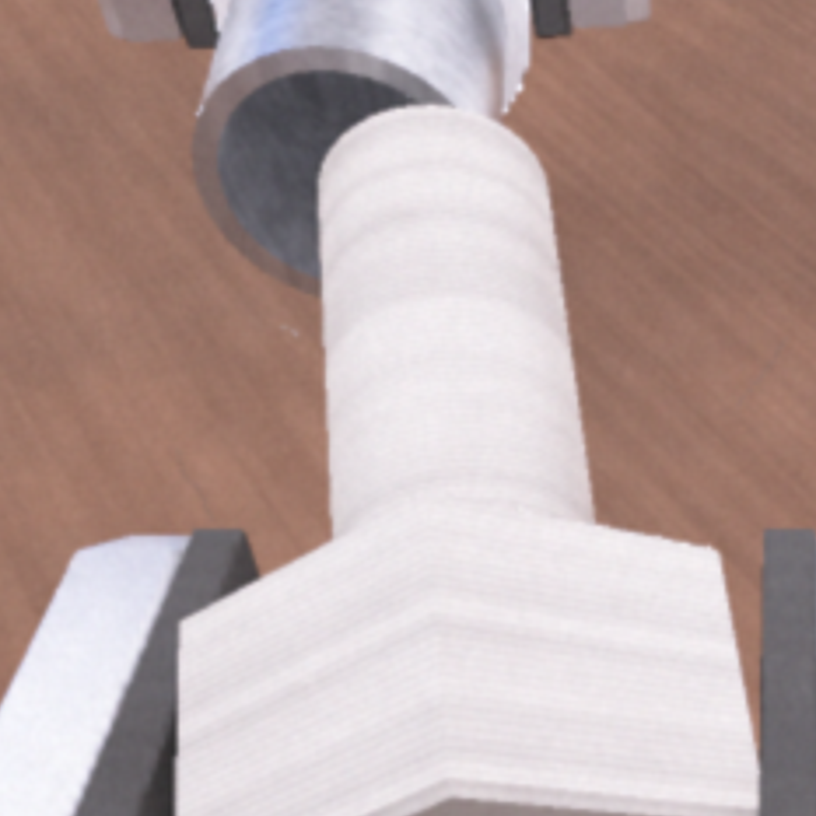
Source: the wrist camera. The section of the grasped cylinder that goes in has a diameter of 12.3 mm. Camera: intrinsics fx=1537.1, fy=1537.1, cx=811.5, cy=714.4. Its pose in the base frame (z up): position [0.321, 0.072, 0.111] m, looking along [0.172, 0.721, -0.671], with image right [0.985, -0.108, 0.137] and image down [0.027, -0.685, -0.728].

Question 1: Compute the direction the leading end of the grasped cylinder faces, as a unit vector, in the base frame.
[-0.12, 0.95, 0.28]

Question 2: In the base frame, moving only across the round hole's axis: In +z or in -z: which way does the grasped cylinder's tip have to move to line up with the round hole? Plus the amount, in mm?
-z, 0.4 mm

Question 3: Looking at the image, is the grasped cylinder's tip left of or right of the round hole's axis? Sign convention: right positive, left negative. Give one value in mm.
4.7

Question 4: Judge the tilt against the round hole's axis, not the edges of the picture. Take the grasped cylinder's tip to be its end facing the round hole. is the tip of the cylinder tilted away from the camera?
no

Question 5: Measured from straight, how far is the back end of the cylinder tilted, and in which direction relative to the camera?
6.1°, away from the camera

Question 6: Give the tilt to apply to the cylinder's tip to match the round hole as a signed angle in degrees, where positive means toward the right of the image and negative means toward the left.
+8.0°

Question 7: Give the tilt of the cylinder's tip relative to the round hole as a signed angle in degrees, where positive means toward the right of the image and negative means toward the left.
-8.0°

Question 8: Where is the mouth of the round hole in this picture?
(347, 185)

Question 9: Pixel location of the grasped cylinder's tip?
(435, 199)

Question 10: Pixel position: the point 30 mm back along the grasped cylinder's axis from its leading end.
(478, 659)

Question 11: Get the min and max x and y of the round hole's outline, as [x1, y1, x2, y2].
[218, 70, 472, 286]

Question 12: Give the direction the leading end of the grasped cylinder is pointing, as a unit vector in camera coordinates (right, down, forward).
[-0.18, -0.86, 0.47]

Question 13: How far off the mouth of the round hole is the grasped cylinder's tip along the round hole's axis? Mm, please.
1.2 mm

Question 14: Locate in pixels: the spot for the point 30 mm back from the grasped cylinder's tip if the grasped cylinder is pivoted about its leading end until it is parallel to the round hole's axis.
(391, 608)

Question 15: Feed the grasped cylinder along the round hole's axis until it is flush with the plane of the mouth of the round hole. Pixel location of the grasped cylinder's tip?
(436, 186)

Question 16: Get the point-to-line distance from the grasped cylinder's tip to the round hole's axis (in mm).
4.8 mm
